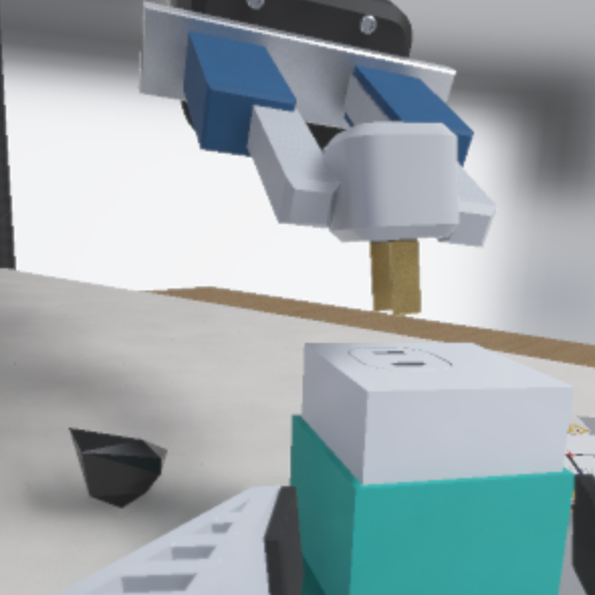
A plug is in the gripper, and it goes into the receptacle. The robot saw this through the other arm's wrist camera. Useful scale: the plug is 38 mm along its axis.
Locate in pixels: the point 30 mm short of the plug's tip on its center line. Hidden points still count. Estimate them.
(389, 172)
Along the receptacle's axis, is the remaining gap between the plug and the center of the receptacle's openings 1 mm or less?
no
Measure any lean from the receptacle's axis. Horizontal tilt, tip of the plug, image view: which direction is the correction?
Left
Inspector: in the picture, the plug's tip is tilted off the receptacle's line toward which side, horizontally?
Right
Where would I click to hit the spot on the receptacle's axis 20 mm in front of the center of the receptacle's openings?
(405, 271)
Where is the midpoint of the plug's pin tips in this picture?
(396, 313)
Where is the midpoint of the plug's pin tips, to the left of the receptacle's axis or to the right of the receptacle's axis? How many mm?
left, 1.2 mm
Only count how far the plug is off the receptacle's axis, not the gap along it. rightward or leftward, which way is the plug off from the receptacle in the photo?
leftward
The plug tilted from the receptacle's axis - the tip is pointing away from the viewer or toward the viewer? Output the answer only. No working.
toward
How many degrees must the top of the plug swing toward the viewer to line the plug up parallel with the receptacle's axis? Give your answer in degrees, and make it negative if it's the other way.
+3
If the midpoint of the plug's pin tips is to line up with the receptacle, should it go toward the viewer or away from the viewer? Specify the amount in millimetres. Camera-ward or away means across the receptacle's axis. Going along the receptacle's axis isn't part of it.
Unclear from this view: probably between 0.0 mm and 11.0 mm away. A closer look or another angle would help.
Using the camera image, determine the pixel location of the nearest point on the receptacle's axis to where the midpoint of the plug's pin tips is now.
(402, 310)
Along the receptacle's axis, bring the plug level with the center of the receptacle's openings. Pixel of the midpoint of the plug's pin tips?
(393, 362)
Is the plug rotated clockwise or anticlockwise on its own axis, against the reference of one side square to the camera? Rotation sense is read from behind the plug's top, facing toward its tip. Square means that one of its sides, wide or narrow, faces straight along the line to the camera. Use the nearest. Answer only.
anticlockwise
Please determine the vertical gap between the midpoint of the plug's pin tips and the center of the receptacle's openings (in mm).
11.1 mm
